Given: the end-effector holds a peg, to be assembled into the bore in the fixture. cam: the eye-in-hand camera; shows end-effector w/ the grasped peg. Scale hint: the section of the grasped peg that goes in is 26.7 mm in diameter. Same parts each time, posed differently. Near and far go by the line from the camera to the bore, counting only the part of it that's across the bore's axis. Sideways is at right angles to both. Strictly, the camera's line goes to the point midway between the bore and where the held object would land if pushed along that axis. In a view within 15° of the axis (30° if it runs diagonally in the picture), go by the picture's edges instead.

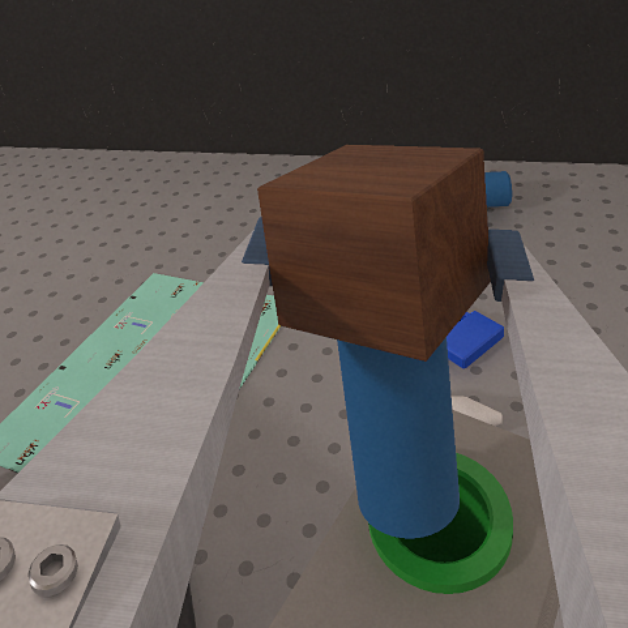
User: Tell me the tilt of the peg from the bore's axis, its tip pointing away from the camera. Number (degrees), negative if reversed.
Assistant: -12
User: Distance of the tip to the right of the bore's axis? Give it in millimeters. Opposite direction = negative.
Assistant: -7.8
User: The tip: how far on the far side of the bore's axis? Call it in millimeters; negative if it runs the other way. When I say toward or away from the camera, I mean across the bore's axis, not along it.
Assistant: -4.4
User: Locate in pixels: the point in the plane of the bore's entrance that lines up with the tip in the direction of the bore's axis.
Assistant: [410, 524]

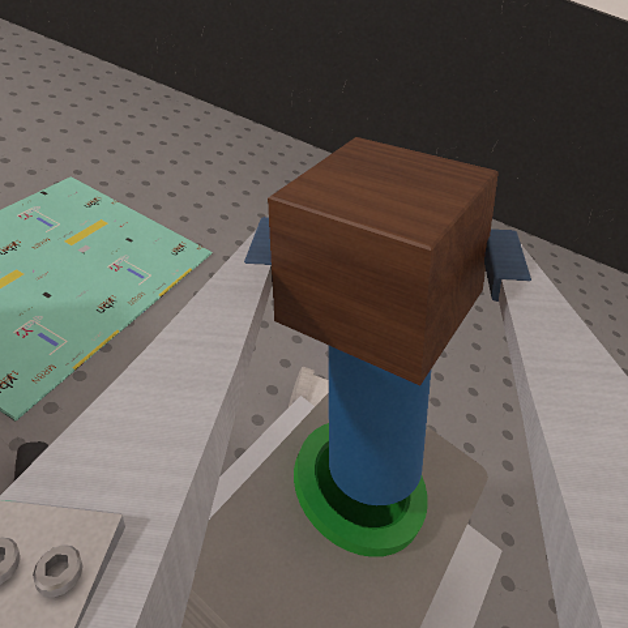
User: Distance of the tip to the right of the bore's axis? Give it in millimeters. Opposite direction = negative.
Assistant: 1.5
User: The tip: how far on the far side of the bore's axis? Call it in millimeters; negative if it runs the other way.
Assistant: 2.8
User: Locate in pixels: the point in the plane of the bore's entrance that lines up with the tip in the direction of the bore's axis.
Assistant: [371, 474]

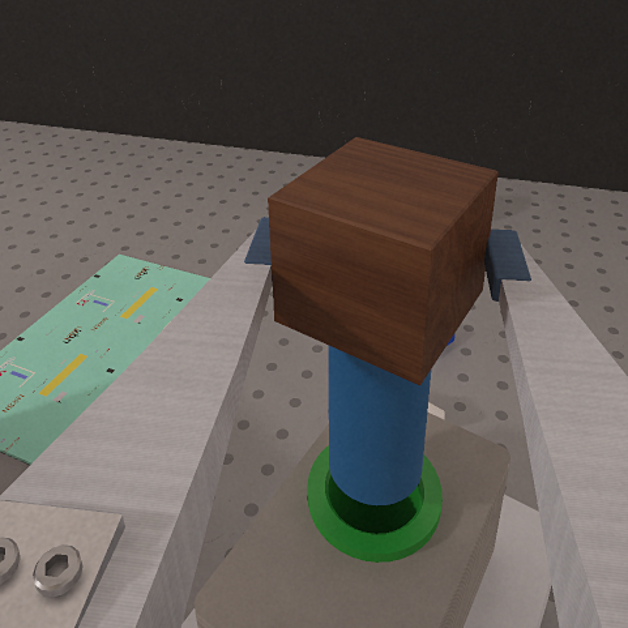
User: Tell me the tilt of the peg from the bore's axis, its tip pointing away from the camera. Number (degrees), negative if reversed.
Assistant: 0
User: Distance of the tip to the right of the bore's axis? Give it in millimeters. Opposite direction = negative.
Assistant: 0.0
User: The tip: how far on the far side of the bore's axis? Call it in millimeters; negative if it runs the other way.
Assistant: 0.0
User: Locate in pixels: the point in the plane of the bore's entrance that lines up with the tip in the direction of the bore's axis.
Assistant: [374, 486]

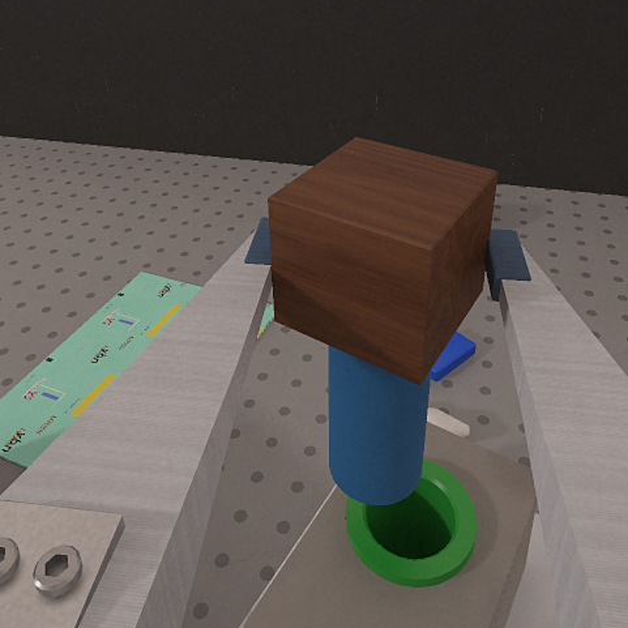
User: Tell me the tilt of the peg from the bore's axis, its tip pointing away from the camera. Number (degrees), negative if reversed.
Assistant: 0
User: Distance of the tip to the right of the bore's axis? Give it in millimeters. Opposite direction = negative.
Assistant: -10.6
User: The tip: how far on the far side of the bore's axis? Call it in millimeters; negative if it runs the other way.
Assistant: -2.3
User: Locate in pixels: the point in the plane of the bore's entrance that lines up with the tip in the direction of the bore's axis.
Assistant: [374, 515]

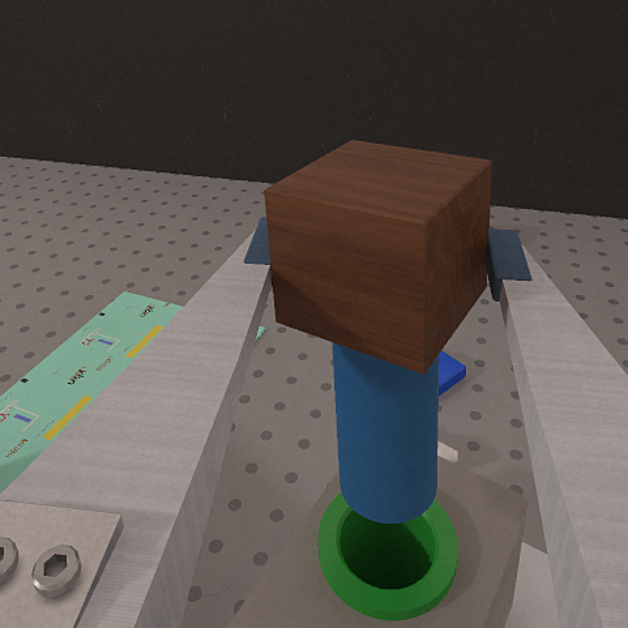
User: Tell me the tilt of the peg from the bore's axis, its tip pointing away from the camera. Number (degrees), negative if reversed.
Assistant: -3
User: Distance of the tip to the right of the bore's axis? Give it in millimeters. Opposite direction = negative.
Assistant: -0.1
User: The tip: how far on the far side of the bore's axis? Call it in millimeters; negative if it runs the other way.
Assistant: 2.4
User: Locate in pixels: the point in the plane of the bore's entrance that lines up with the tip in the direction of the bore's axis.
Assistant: [387, 530]

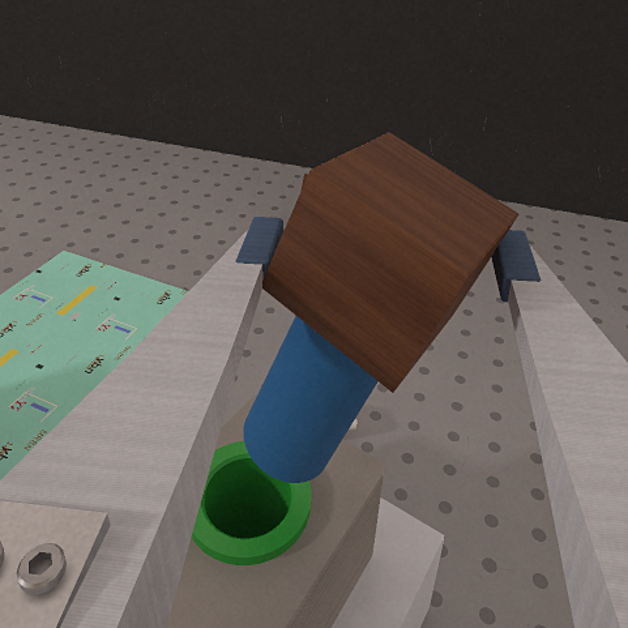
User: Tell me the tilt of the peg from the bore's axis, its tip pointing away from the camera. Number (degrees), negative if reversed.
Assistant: 5
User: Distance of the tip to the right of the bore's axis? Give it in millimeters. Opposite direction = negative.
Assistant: 10.9
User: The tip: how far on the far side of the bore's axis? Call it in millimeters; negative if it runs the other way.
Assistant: -1.9
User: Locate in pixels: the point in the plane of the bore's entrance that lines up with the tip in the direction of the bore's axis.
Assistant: [283, 498]

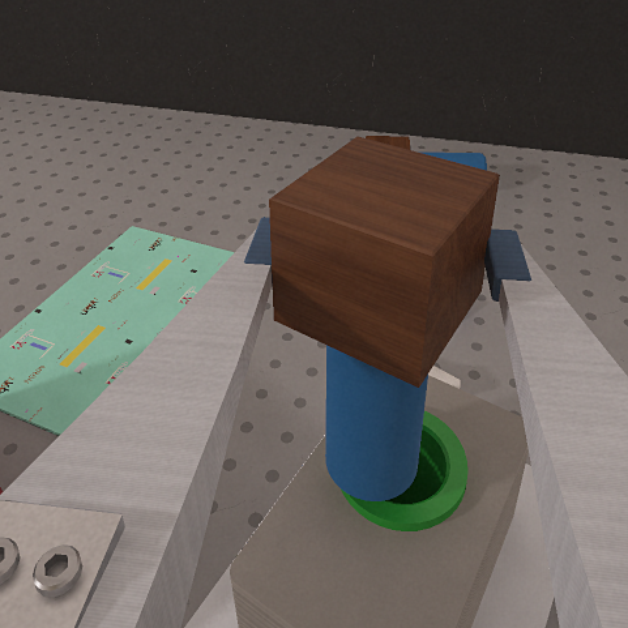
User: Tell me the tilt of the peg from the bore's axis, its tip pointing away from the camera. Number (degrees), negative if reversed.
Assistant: -2
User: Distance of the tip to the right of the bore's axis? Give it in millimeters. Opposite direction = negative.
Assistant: -8.7
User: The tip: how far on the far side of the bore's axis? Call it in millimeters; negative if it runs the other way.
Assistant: -5.8
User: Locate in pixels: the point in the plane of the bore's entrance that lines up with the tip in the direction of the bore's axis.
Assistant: [370, 472]

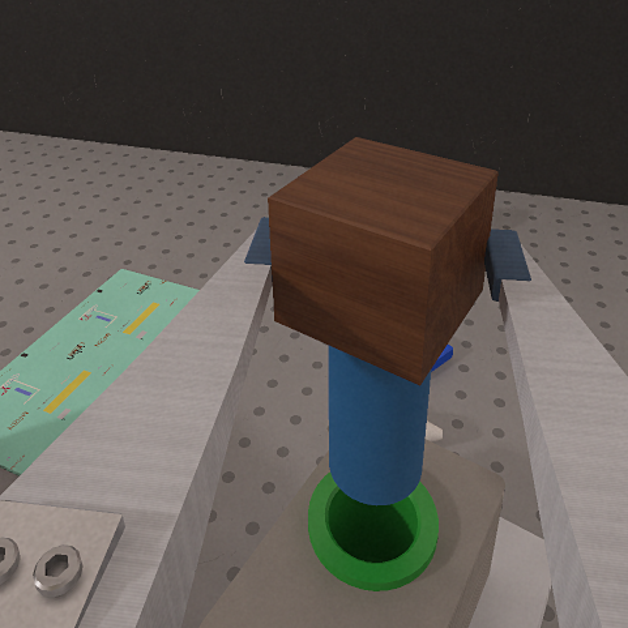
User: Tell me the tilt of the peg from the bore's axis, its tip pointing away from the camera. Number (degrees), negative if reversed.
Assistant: 0
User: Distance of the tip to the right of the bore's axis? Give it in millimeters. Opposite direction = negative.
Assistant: 0.1
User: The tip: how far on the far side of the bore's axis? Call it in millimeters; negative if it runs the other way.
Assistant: 0.2
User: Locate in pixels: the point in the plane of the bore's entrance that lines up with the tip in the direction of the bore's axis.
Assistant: [373, 514]
